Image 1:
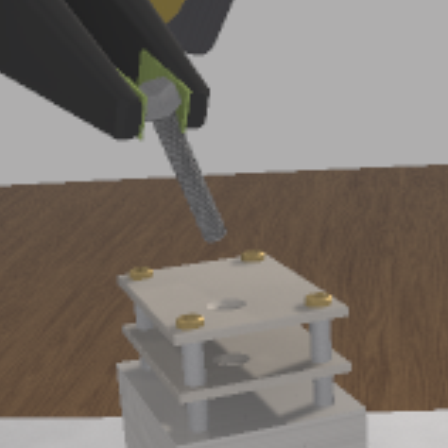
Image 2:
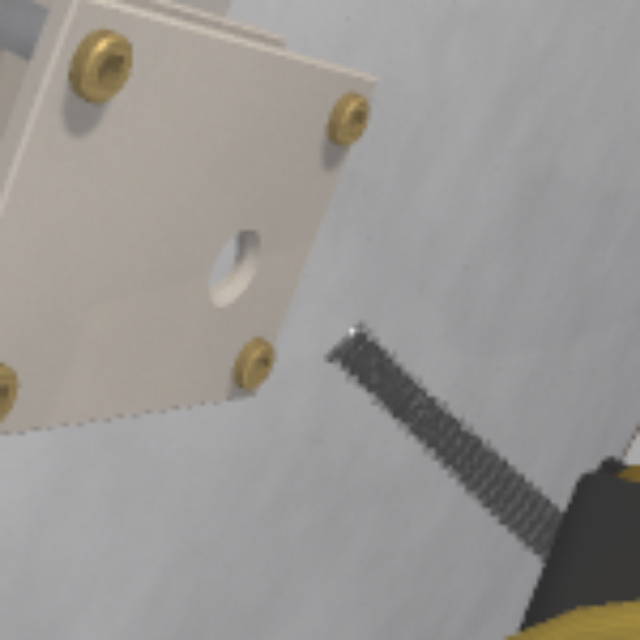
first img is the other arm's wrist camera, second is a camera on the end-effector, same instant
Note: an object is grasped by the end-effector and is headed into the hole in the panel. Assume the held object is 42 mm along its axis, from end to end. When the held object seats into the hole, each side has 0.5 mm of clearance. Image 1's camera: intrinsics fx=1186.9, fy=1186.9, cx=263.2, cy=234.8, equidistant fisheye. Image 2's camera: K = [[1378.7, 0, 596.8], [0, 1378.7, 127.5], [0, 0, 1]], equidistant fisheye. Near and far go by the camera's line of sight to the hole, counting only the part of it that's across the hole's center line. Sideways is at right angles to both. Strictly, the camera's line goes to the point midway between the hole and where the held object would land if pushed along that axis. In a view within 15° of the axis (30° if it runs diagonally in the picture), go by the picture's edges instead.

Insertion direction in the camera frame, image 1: [0.07, 0.97, 0.23]
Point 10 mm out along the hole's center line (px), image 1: (223, 265)
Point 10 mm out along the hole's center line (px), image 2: (306, 306)
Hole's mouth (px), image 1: (226, 304)
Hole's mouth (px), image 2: (235, 268)

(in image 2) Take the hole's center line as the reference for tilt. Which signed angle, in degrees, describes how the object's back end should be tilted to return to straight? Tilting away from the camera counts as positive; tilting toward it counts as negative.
-20°

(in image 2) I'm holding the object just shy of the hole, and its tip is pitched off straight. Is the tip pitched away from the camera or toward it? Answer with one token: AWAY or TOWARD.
TOWARD
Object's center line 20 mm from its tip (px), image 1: (186, 168)
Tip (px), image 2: (343, 339)

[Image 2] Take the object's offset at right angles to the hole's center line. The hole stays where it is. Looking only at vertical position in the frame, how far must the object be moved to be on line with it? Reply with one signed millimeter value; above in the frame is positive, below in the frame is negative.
+1 mm

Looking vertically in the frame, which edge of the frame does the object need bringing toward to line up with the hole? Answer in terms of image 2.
The top edge

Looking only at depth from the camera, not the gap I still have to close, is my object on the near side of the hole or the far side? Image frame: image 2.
It's on the near side.
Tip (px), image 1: (215, 235)

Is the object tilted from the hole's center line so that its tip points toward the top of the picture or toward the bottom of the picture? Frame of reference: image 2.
Up
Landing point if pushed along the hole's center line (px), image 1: (220, 302)

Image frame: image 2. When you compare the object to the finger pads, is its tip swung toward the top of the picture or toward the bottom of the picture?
Up
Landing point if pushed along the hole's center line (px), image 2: (219, 273)

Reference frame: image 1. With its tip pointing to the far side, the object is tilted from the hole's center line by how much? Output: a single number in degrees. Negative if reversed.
20
